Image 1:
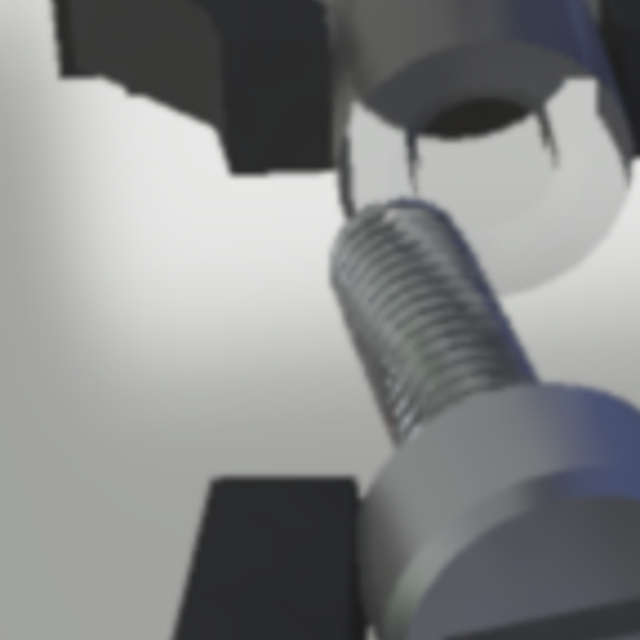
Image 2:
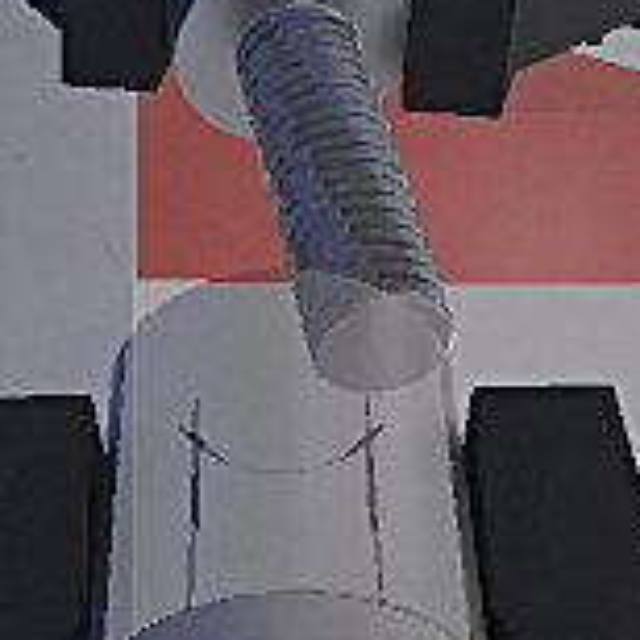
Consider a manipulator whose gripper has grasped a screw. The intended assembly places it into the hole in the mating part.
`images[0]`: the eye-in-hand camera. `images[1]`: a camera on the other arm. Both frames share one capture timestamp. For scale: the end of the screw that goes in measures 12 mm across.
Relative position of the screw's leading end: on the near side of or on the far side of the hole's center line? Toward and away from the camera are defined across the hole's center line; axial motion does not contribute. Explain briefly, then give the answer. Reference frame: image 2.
Image 2: tip at [384, 348], hole at [281, 396]
Image 1: tip at [395, 257], hole at [485, 176]
Let g be the gap along the axis, d the offset away from image 2's camera, and s the offset to the right in image 2
s ≈ 8.0 mm
In image 2 it looks 3.7 mm out along the axis: 0.72 g - 0.69 d + 0.03 s = 3.7
In image 1 it looks 5.1 mm out along the axis: 0.52 g + 0.83 d - 0.18 s = 5.1
Solving: g = 7.7 mm, d = 3.0 mm
Answer: far side

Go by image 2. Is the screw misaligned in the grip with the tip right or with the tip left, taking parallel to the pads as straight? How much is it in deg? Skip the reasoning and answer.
right, 16 degrees

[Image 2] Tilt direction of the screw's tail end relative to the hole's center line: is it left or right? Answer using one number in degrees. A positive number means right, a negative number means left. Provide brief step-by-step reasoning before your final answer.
Tip at [384, 348]
30 mm back along its center line: [311, 102]
If it were straight, that would be at [364, 119]
The difference has a component of 52.6 px left
At about 11.03 px/mm, that's 52.6 / 11.03 = 4.8 mm
Its tail end leans asin(4.8 / 30) = 9° that way, so its tip points right
Answer: -9

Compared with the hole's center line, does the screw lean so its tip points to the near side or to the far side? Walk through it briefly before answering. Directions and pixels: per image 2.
Tip at [384, 348]
30 mm back along its center line: [311, 102]
If it were straight, that would be at [364, 119]
The difference has a component of 23.0 px to the near side
At about 8.93 px/mm, that's 23.0 / 8.93 = 2.6 mm
Its tail end leans asin(2.6 / 30) = 5° that way, so its tip points to the far side
Answer: far side
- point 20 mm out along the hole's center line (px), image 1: [510, 312]
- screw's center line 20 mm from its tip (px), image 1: [454, 385]
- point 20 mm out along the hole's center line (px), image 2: [277, 223]
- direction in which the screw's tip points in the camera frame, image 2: [0.15, 0.74, -0.65]
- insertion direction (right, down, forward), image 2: [-0.02, 0.70, -0.71]
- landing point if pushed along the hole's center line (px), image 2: [390, 419]
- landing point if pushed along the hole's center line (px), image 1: [390, 207]

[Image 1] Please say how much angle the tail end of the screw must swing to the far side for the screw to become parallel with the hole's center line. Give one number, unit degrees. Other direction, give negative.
+3

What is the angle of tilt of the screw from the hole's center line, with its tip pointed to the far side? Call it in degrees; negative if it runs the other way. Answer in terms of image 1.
+3
